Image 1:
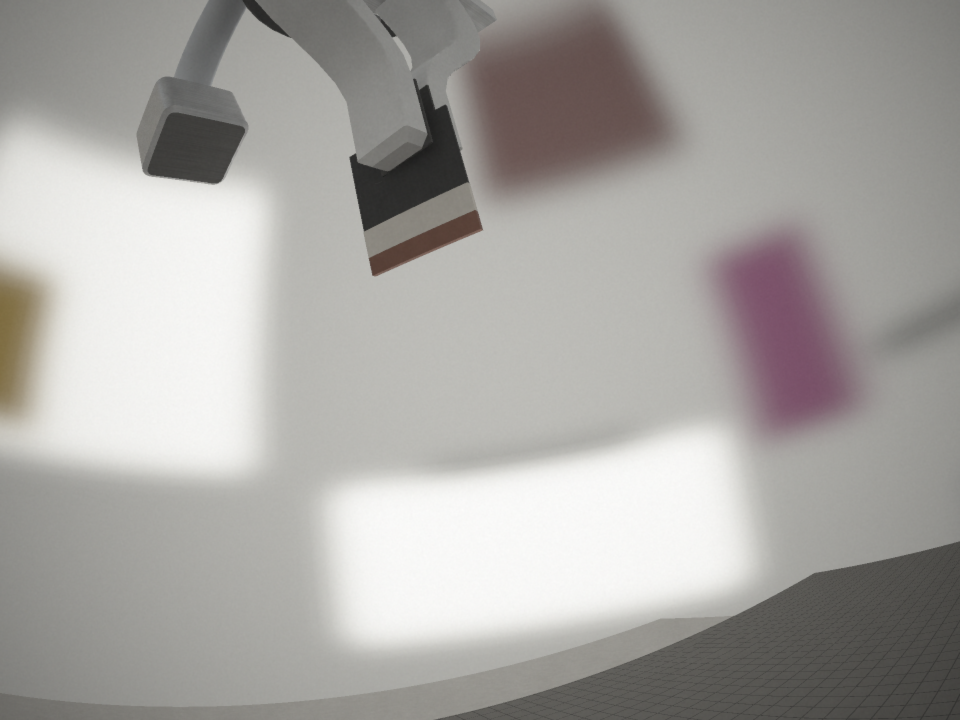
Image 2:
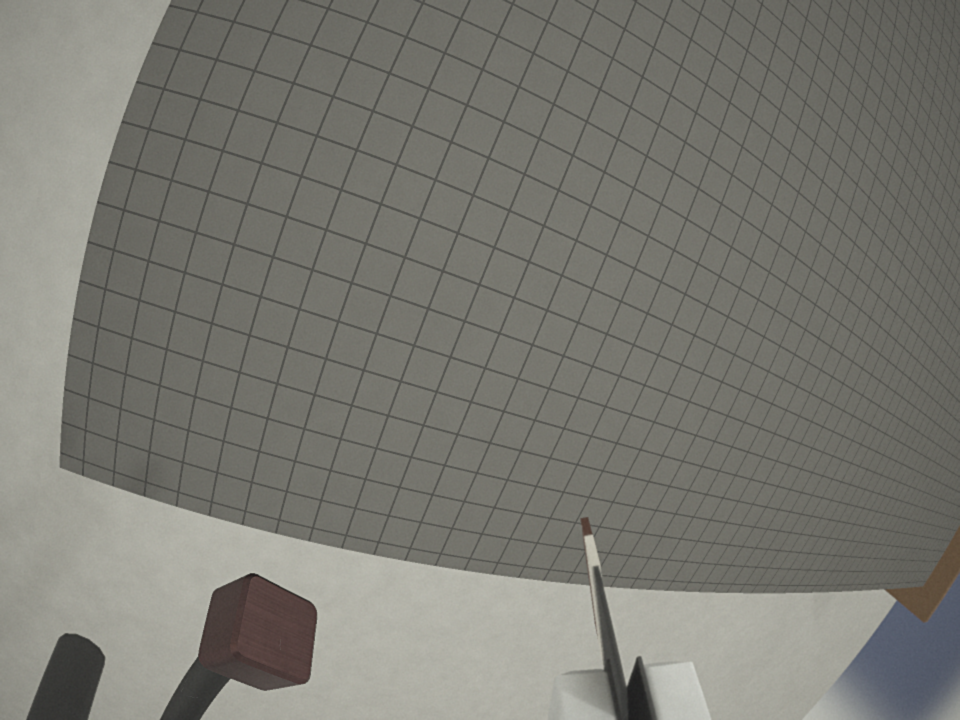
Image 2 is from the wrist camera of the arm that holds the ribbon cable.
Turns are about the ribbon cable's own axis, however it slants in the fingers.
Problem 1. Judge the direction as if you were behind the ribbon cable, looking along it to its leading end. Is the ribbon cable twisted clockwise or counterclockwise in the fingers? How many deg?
counterclockwise, 11.7°
